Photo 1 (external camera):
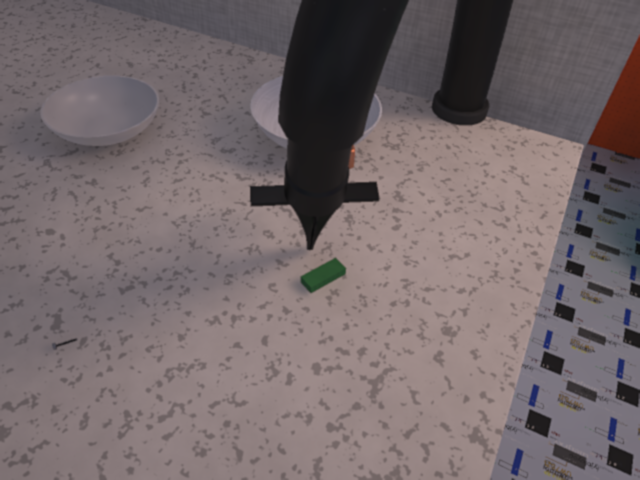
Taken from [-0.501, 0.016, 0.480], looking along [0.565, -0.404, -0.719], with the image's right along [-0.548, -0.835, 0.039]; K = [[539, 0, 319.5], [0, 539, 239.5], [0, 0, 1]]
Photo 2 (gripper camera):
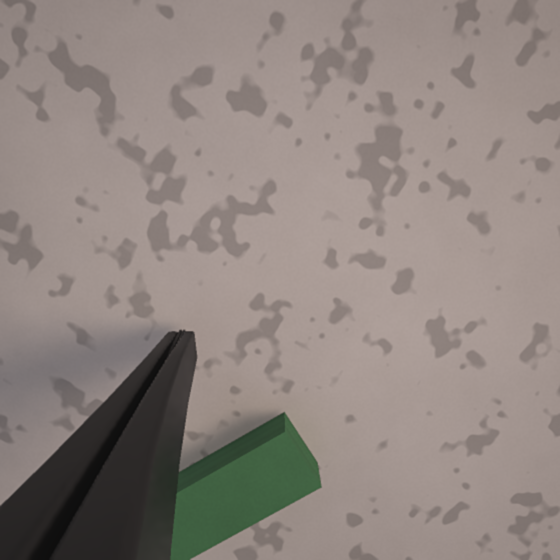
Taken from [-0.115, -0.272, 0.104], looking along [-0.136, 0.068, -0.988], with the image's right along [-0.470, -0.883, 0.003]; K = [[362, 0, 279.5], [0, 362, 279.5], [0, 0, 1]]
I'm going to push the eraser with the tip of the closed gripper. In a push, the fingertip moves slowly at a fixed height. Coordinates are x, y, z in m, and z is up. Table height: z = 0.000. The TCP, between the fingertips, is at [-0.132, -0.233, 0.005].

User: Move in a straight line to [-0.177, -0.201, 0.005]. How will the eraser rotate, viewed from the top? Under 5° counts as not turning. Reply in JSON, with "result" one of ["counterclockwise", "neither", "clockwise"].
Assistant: {"result": "counterclockwise"}
